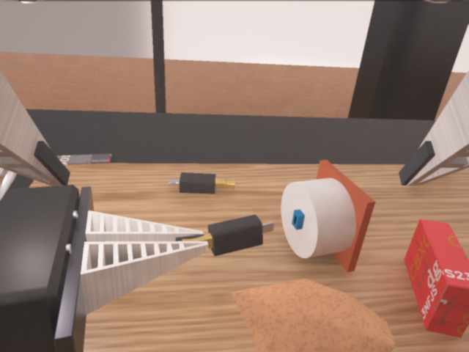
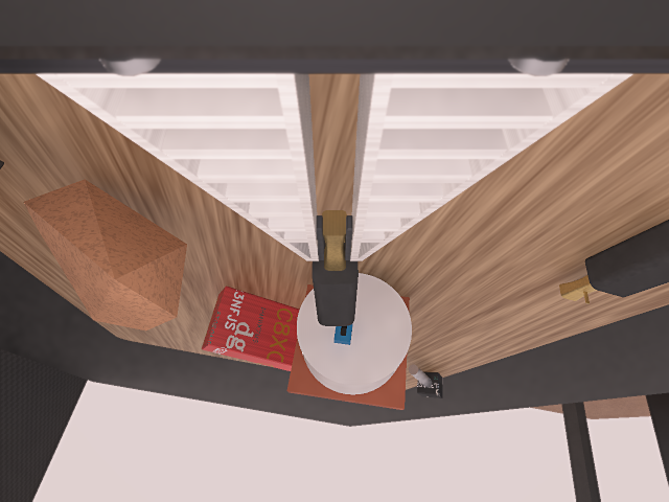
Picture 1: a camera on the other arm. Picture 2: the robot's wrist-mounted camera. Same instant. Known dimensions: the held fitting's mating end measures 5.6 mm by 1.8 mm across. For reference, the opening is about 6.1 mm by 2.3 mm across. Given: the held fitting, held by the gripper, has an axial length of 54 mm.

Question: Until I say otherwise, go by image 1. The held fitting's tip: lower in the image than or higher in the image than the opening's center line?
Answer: lower
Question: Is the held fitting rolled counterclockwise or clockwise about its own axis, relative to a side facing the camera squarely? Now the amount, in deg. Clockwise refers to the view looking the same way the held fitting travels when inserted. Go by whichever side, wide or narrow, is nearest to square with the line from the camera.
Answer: Hard to tell from this view: somewhere between 45° clockwise and 5° counterclockwise. I'd look again from closer, or from another side.
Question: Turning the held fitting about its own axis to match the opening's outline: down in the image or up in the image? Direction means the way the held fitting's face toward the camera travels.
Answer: down
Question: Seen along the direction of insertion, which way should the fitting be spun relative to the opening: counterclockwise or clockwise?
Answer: It should be spun clockwise.
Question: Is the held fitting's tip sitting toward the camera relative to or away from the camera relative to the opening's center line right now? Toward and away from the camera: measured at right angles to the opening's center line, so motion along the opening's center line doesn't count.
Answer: toward
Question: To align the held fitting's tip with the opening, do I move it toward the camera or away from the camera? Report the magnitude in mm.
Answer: away, 2 mm
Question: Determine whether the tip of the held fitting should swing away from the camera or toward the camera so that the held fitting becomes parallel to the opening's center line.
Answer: away
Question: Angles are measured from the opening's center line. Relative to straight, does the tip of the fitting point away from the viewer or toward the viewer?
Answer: toward
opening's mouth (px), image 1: x=295, y=220
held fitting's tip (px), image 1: x=273, y=226
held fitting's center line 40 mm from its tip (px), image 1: x=207, y=241
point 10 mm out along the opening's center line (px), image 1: x=280, y=222
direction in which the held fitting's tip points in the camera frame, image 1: [0.95, -0.17, 0.27]
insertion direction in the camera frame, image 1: [0.95, -0.10, 0.30]
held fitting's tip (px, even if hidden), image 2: x=336, y=314
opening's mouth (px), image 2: x=343, y=328
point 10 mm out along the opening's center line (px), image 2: x=344, y=320
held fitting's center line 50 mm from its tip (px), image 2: x=334, y=232
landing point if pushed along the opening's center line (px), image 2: x=336, y=328
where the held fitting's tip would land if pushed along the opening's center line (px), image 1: x=297, y=222
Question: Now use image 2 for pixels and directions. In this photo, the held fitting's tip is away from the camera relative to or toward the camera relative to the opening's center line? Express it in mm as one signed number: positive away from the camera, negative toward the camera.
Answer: 0
